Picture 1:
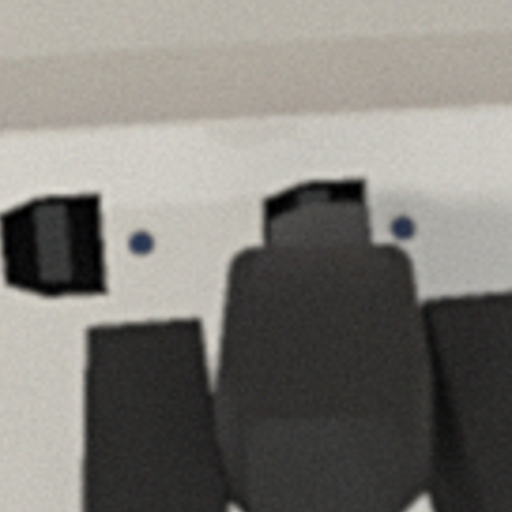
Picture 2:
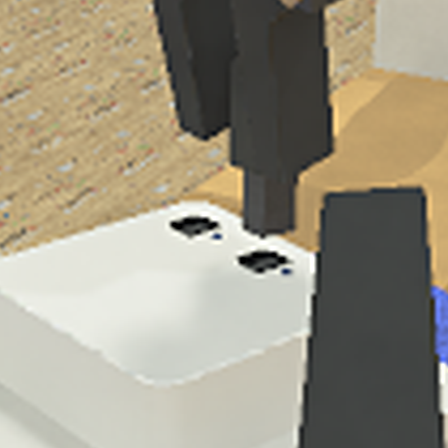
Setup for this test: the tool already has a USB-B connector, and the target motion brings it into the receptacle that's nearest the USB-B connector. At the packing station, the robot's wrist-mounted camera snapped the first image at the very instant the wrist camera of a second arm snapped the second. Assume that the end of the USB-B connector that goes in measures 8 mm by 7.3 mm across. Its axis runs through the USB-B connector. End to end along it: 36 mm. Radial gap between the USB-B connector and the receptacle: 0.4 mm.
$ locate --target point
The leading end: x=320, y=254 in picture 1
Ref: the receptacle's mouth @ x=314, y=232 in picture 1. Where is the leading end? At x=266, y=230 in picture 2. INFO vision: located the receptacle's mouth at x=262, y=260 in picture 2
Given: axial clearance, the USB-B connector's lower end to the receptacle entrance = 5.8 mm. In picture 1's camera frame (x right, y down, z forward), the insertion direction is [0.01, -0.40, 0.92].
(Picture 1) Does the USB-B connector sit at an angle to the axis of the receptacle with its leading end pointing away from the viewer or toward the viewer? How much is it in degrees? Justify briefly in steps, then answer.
Leading end at x=320, y=254
30 mm back along its center line: x=323, y=428
If it were straight, that would be at x=367, y=462
The difference has a component of 41.4 px toward the viewer
At about 14.42 px/mm, that's 41.4 / 14.42 = 2.9 mm
Its rear end leans asin(2.9 / 30) = 6° that way, so its leading end points away from the viewer
Final answer: away, 6°

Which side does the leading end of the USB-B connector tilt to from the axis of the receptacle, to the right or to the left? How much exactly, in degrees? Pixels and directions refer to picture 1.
right, 4°
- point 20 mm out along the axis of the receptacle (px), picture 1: x=341, y=352
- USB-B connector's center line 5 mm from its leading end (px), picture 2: x=267, y=204
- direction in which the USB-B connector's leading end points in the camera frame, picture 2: [-0.06, 0.98, 0.21]
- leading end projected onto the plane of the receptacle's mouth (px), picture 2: x=265, y=259
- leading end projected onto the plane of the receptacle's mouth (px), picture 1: x=313, y=223

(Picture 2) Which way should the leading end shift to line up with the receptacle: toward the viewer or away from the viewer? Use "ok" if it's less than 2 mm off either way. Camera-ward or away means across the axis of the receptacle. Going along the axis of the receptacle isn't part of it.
ok

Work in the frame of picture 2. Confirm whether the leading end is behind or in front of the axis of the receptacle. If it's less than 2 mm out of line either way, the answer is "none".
none
